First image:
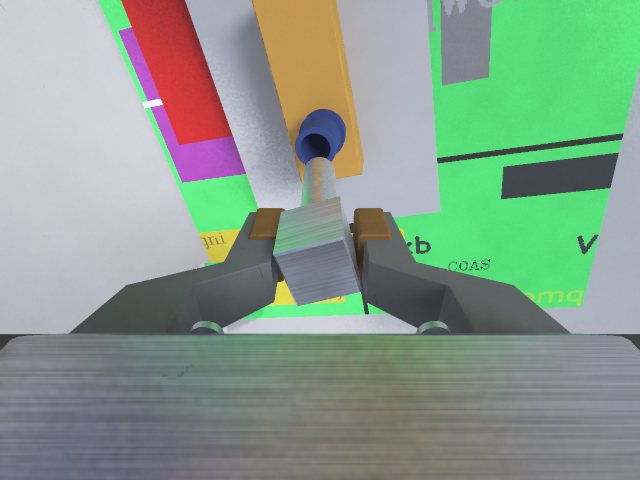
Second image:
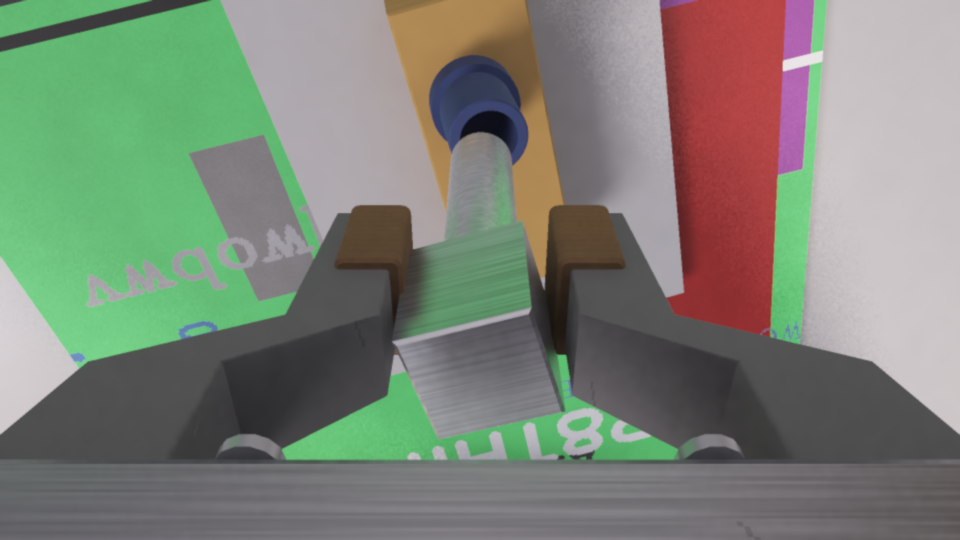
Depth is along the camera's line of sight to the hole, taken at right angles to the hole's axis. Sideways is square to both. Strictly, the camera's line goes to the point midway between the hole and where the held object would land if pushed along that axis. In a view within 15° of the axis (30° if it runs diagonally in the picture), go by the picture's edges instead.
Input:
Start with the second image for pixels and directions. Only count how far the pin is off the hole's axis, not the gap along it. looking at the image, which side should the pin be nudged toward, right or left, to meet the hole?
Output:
right

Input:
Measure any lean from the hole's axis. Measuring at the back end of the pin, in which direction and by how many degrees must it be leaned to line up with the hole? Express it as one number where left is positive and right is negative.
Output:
-8.1°

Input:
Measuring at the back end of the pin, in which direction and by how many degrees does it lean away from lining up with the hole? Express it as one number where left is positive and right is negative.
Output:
+8.1°

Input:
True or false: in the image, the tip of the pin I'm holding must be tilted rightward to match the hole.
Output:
False

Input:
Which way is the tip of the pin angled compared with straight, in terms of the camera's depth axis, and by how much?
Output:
Away from the camera, 3.4°

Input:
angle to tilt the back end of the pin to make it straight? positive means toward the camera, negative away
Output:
-3.4°

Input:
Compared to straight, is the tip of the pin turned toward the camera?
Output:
No

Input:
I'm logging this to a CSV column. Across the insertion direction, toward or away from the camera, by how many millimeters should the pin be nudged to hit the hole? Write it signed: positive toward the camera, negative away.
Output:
-5

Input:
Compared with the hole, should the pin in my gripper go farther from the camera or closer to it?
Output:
It should go farther from the camera.
